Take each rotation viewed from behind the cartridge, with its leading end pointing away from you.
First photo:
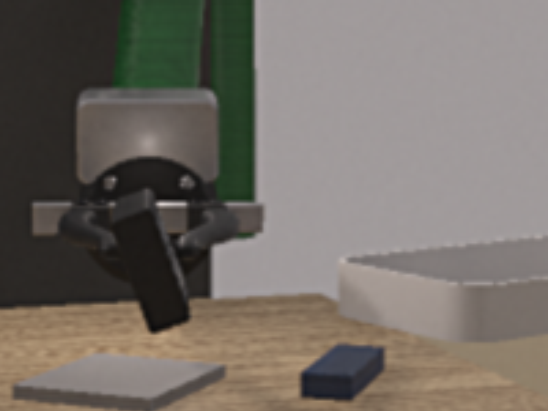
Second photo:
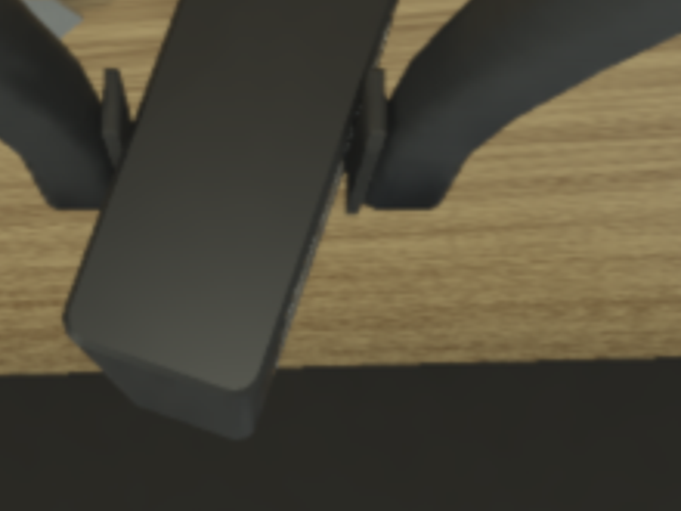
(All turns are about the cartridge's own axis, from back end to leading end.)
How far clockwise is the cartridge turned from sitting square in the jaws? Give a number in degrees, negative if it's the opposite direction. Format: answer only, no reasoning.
19
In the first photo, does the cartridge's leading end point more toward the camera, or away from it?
toward
